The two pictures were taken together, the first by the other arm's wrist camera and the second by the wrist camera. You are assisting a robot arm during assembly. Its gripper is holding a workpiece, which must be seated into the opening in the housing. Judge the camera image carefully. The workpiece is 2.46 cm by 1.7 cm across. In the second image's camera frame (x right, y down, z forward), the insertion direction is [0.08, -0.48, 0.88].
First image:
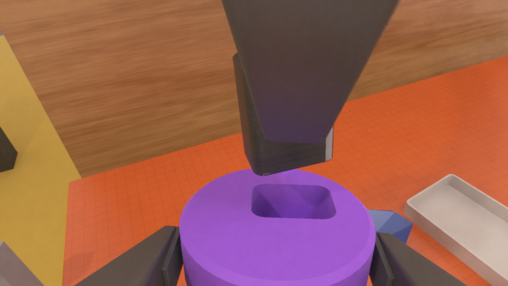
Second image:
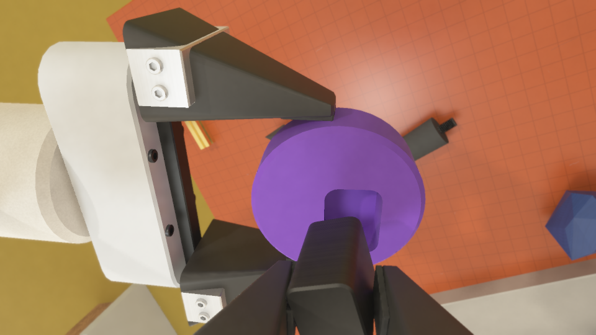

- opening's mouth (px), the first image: (292, 199)
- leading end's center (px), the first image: (287, 154)
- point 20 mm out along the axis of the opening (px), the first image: (295, 147)
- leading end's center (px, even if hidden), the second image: (342, 251)
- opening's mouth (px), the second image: (352, 222)
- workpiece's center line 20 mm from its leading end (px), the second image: (334, 295)
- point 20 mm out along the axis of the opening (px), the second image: (354, 260)
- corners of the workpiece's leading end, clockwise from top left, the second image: (308, 223), (357, 215), (375, 278), (328, 283)
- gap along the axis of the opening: 19 mm
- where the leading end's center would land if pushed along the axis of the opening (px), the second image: (341, 215)
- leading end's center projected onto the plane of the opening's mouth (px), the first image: (284, 206)
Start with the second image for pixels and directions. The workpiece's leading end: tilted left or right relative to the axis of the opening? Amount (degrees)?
7° right
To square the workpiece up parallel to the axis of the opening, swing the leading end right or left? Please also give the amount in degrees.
7° left
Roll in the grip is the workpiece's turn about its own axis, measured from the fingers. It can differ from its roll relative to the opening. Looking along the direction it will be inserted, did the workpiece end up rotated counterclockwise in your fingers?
Yes
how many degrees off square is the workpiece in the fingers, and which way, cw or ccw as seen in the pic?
17° ccw
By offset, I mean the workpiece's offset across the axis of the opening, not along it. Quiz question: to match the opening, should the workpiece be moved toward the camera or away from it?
Away from it
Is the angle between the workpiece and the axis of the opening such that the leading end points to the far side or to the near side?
far side
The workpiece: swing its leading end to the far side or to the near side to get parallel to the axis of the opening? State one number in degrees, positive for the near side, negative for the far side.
6
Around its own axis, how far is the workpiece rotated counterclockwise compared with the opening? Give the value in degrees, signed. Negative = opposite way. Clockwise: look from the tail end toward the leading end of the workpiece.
17
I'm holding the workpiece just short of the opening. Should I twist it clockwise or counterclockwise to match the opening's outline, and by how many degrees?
Clockwise, 17 degrees.
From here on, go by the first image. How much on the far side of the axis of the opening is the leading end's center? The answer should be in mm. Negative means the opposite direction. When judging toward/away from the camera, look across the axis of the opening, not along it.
-4
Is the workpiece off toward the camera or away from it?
toward
